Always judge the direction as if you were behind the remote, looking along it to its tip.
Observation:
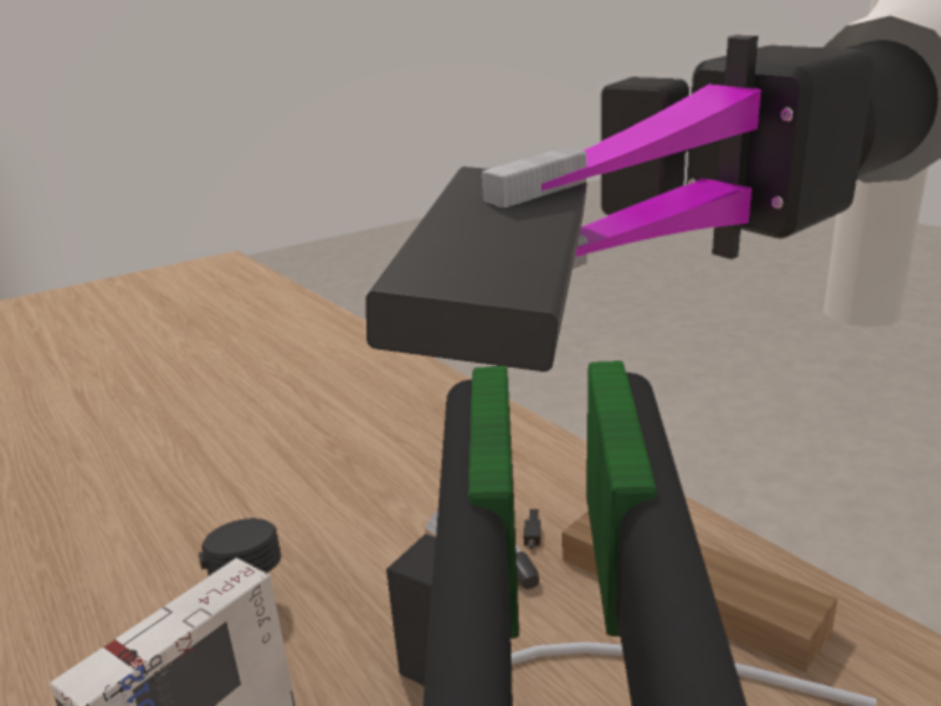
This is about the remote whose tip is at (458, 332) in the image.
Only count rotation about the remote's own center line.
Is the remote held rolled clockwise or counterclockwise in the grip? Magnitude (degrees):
counterclockwise, 7 degrees

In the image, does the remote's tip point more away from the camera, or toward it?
toward
